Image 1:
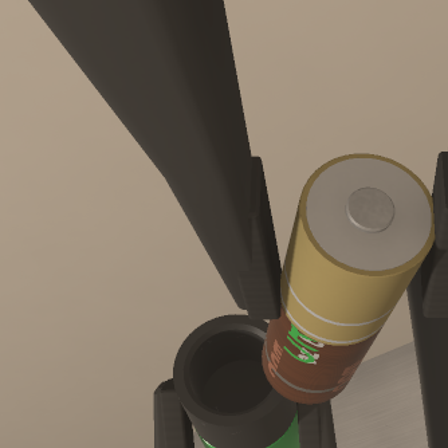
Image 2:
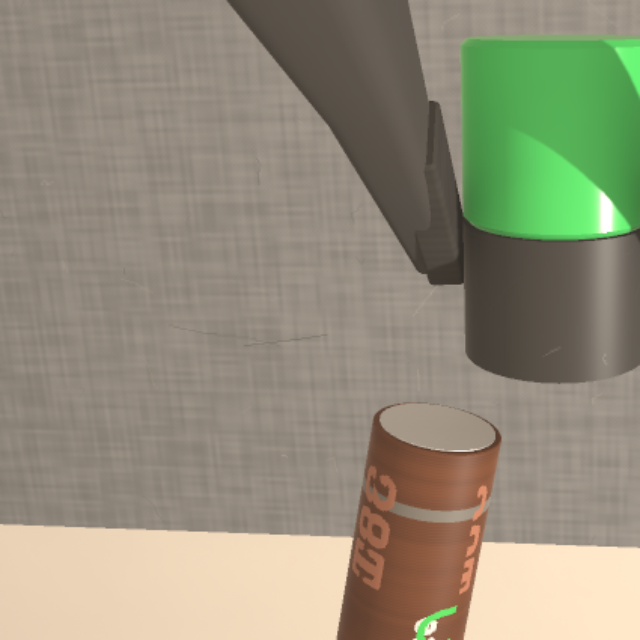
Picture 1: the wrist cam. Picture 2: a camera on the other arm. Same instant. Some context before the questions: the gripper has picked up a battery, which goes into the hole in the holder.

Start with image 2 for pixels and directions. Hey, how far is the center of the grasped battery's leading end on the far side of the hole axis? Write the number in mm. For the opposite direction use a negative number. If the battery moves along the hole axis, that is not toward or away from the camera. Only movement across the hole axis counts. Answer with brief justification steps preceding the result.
Image 2: tip at (438, 425), hole at (555, 347)
Image 1: tip at (308, 359), hole at (232, 368)
Let g be the gap along the axis, d the offset away from image 2's camera, and s the offset to the right in image 2
s ≈ -19.0 mm
In image 2 it looks 12.8 mm out along the axis: 0.93 g - 0.36 d - 0.02 s = 12.8
In image 1 it looks -3.7 mm out along the axis: 0.41 g + 0.84 d + 0.35 s = -3.7
Solving: g = 12.4 mm, d = -2.5 mm
So: -2.5
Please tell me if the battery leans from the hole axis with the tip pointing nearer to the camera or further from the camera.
Further
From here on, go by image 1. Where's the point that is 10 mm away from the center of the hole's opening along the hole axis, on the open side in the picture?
(226, 351)
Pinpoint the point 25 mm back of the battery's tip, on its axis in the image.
(324, 319)
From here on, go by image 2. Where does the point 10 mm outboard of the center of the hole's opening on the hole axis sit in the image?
(555, 405)
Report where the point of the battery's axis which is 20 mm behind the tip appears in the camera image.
(417, 539)
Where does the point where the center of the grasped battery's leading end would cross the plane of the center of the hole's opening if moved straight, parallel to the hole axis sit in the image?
(436, 354)
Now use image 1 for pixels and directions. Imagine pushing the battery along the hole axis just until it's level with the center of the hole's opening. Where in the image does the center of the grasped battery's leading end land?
(310, 379)
